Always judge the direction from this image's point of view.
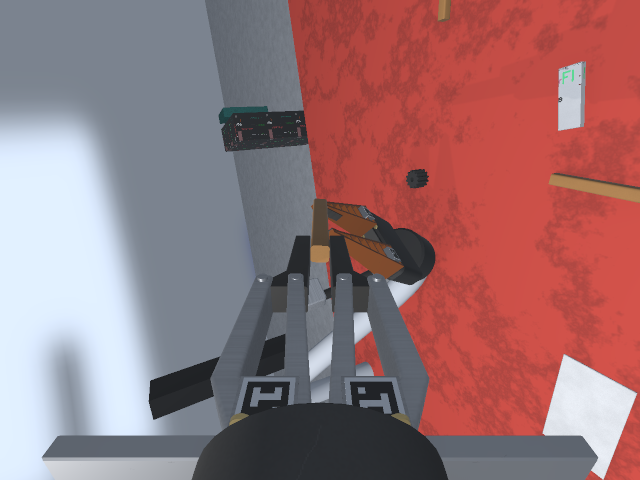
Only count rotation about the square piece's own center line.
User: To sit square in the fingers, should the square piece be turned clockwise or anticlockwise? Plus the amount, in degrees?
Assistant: Anticlockwise, 3°
